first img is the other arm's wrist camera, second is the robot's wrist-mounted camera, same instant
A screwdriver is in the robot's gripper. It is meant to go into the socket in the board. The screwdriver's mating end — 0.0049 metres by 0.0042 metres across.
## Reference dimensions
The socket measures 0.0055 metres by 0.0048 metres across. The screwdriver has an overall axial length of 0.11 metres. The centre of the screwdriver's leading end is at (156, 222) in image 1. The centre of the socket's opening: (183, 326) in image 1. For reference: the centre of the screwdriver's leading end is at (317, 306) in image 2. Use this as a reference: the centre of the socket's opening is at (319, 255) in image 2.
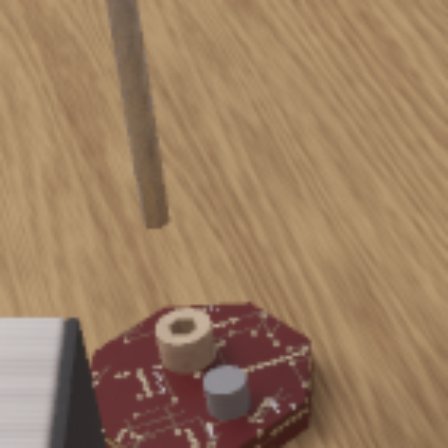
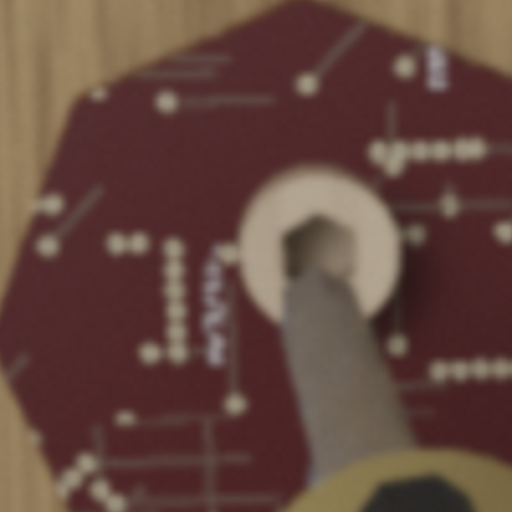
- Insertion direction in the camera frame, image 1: [0.12, 0.78, 0.61]
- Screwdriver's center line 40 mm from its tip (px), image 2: (371, 471)
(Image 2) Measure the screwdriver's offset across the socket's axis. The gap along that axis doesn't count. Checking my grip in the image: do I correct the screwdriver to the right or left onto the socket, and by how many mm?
Right, 1 mm
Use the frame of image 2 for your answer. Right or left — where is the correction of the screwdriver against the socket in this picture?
Right
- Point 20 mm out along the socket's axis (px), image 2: (330, 299)
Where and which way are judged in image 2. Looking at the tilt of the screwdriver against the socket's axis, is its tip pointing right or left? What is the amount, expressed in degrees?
Left, 2°
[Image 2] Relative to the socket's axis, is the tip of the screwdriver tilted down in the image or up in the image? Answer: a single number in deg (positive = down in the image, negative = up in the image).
-3
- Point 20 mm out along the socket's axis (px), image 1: (164, 237)
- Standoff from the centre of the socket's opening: 23 mm
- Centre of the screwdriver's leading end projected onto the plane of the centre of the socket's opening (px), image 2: (306, 253)
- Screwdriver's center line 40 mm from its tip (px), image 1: (124, 20)
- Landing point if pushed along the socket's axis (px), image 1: (178, 327)
